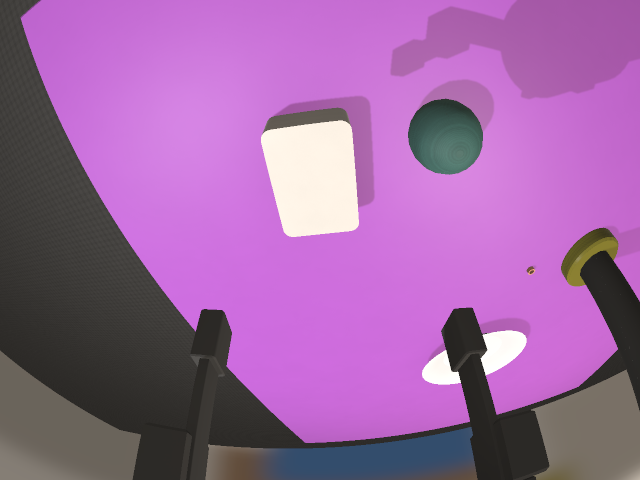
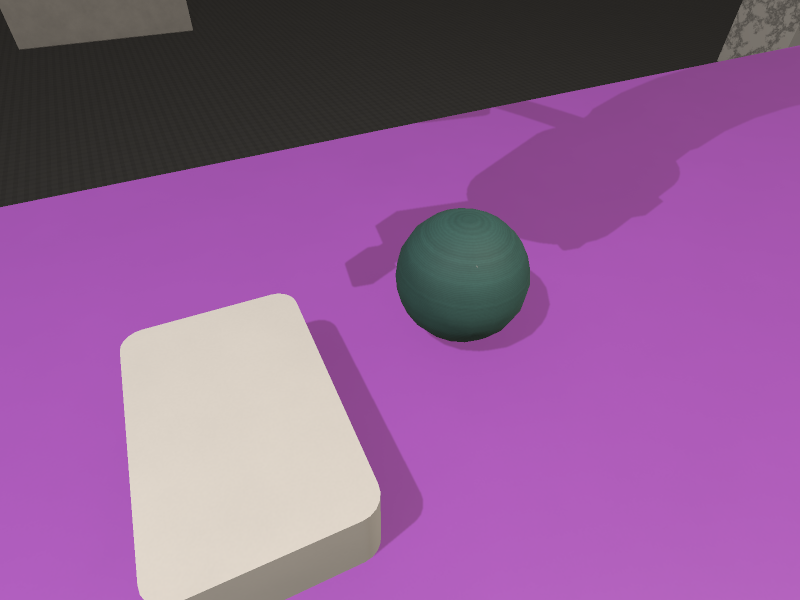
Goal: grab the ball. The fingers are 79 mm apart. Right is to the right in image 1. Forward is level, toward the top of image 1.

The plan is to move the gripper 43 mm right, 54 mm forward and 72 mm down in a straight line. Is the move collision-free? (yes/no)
yes
